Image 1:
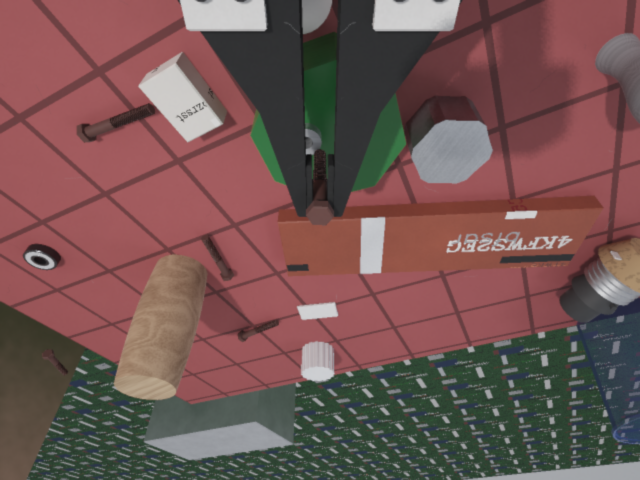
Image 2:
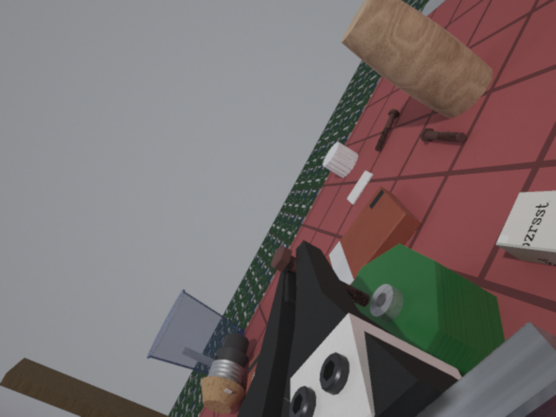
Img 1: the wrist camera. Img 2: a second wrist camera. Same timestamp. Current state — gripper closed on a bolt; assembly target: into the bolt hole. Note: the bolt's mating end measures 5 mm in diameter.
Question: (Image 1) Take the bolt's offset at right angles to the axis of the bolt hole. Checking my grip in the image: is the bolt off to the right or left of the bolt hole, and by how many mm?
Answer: Right, 5.5 mm
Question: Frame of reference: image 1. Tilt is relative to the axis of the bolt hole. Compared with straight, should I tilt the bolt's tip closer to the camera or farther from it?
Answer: Closer to the camera.
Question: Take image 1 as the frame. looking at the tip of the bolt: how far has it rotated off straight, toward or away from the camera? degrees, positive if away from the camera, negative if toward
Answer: +2.4°
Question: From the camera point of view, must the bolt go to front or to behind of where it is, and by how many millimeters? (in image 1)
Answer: To front, 4.1 mm
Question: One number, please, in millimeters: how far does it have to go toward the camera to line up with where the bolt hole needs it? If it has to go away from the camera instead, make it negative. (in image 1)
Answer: +4.1 mm
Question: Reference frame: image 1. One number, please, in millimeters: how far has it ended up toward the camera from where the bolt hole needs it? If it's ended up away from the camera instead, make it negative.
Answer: -4.1 mm
